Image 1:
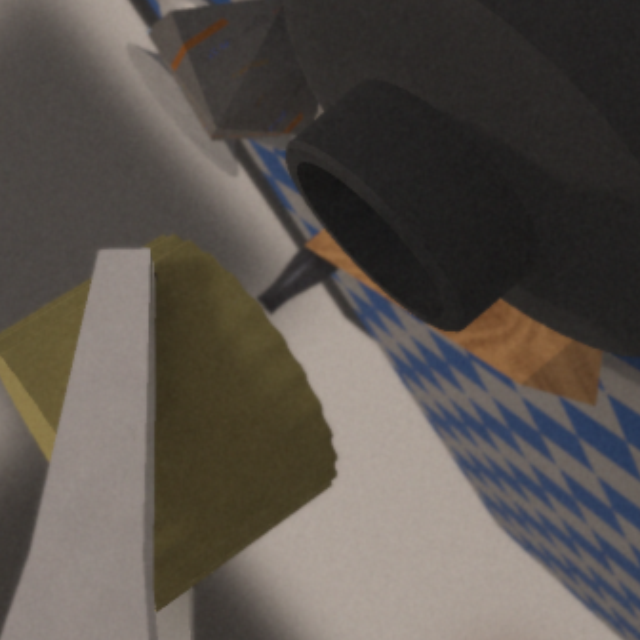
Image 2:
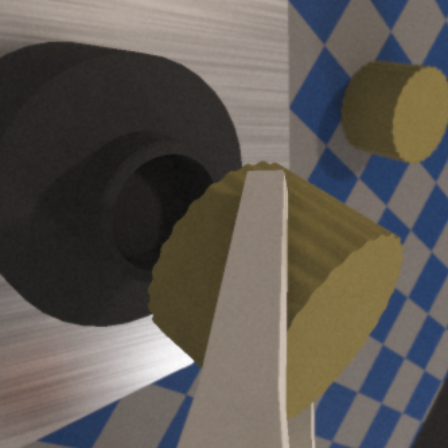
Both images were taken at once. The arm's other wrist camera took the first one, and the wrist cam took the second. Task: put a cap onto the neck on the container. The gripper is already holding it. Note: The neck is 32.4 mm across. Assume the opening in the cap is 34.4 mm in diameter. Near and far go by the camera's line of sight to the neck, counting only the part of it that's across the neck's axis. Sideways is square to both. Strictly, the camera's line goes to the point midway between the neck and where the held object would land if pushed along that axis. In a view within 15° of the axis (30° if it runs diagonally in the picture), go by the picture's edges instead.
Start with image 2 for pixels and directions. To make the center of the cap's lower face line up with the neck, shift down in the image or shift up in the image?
Up

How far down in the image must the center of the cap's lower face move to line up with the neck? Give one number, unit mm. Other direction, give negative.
-1.1

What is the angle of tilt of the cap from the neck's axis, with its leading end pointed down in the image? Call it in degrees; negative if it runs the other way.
-8

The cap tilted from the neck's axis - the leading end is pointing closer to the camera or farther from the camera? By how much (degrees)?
16 deg closer

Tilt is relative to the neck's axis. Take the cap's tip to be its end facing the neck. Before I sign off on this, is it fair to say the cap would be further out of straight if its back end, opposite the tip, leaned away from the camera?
Yes
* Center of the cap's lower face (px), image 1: (236, 363)
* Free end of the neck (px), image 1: (366, 240)
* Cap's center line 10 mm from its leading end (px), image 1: (173, 404)
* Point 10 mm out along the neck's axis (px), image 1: (307, 291)
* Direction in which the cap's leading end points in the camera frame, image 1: [0.83, -0.51, 0.22]
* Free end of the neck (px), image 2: (167, 214)
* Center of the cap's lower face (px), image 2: (228, 251)
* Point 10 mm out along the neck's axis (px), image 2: (193, 227)
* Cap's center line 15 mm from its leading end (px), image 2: (287, 295)
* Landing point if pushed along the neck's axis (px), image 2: (164, 218)
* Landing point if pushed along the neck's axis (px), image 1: (372, 245)

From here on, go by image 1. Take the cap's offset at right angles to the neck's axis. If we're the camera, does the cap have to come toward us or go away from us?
away from us

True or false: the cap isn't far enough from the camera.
True
